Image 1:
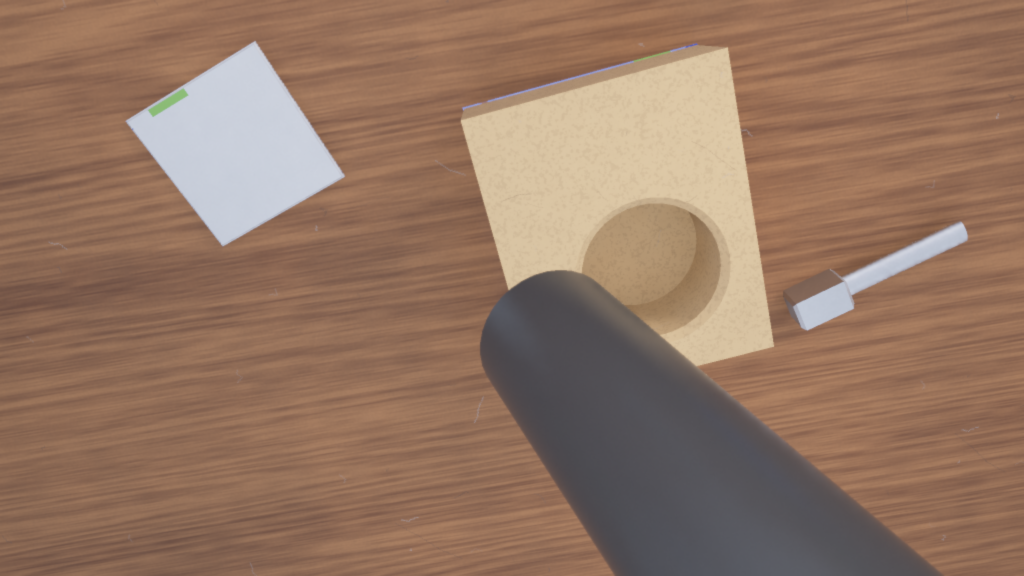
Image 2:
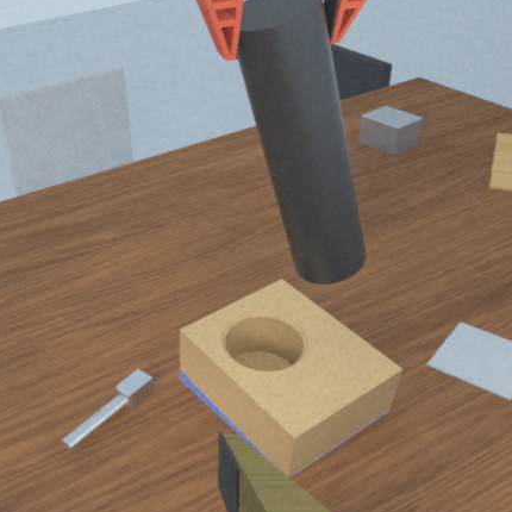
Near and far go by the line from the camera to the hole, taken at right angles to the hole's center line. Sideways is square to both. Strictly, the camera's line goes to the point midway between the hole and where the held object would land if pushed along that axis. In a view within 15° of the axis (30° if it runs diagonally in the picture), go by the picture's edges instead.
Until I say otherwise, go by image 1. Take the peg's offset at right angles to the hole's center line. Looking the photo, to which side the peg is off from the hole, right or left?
Left
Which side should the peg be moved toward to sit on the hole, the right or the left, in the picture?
right
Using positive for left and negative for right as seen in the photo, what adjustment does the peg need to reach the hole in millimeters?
-28 mm
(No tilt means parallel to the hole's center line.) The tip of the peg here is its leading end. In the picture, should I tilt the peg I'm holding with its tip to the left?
No
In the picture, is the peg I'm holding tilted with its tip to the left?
Yes
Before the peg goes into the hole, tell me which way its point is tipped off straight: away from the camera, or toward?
Toward
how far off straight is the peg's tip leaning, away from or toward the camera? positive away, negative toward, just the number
-11°
